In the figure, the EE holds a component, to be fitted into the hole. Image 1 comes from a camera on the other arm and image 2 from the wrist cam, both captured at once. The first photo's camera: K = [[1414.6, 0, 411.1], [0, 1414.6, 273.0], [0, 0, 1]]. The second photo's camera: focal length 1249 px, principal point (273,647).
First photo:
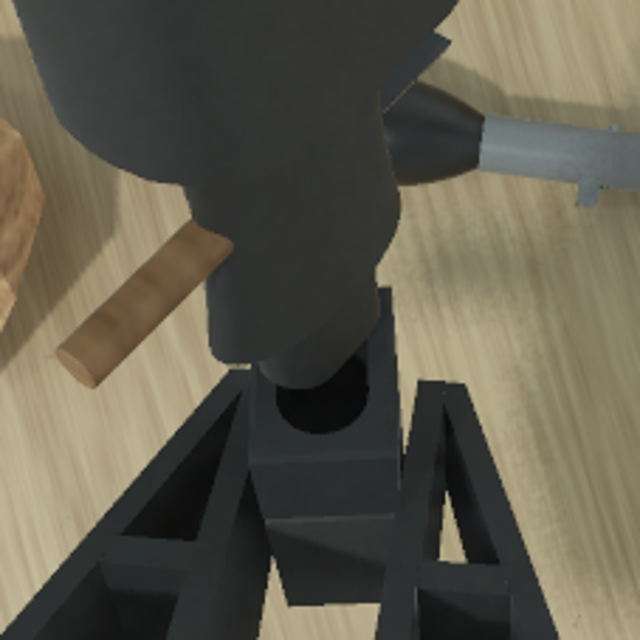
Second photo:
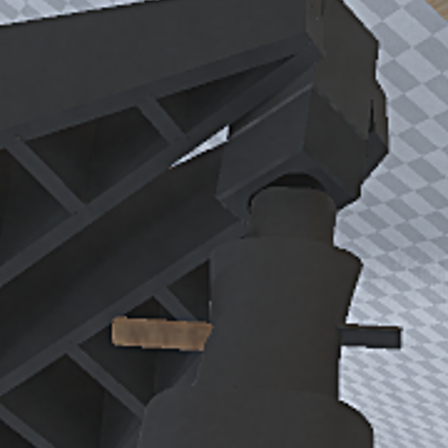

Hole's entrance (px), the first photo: (322,368)
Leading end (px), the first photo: (318,334)
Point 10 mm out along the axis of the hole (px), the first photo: (308,284)
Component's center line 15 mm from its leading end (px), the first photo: (296,195)
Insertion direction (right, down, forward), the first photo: [0.03, 0.56, 0.83]
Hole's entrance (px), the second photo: (286,201)
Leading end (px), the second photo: (294,206)
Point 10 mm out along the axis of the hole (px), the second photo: (275,271)
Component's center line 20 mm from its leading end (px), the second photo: (271,353)
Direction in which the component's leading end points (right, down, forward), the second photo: [0.12, -0.90, 0.42]
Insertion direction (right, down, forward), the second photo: [0.12, -0.90, 0.42]
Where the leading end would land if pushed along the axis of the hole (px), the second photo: (296,194)
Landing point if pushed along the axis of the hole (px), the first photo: (320,348)

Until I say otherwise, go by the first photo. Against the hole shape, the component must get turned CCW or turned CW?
CCW

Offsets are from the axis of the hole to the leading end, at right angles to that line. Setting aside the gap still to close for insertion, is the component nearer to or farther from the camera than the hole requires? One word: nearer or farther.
farther
